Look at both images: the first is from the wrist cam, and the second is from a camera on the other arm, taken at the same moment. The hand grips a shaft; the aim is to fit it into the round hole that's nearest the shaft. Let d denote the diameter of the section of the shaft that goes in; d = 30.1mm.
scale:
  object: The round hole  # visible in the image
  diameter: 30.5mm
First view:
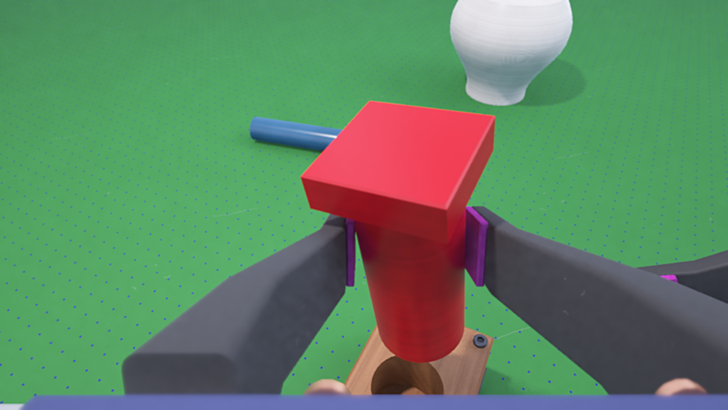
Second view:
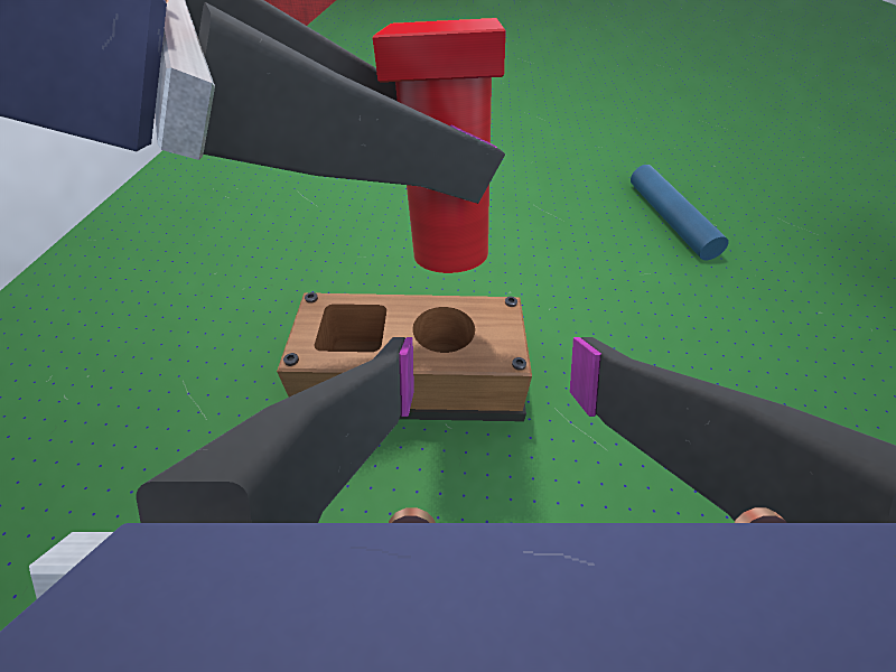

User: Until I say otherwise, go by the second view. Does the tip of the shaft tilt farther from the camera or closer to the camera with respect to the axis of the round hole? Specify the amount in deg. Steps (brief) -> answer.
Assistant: If it were straight, the shaft would be seen about 53° from end-on
It's seen about 61° from end-on
Its top leans 61 - 53 = 8° farther from the camera, so its tip points closer to the camera
=> 8° closer

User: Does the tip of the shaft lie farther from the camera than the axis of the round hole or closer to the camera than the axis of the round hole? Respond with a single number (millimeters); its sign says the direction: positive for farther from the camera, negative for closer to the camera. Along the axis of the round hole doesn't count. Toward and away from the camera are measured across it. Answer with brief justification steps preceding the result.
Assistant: The second view: tip at (450, 253), round hole at (444, 328)
The first view: tip at (420, 322), round hole at (407, 387)
Let g be the gap along the axis, d the offset away from the second view's camera, and s the offset to the right in the second view
s ≈ 2.3 mm
In the second view it looks 30.6 mm out along the axis: 0.68 g + 0.73 d - 0.01 s = 30.6
In the first view it looks 1.3 mm across the axis (right is positive): -0.97 d + 0.25 s = 1.3
Solving: g = 45.8 mm, d = -0.7 mm
=> -0.7

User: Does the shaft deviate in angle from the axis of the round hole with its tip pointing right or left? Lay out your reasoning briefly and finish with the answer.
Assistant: Tip at (450, 253)
50 mm back along its center line: (445, 118)
If it were straight, that would be at (454, 125)
The difference has a component of 9.9 px left
At about 3.09 px/mm, that's 9.9 / 3.09 = 3.2 mm
Its top leans asin(3.2 / 50) = 4° that way, so its tip points right
=> right
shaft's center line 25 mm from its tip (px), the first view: (415, 277)
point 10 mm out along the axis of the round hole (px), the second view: (444, 314)
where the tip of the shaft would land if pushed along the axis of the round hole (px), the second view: (448, 329)
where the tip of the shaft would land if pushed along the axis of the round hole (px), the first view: (411, 383)
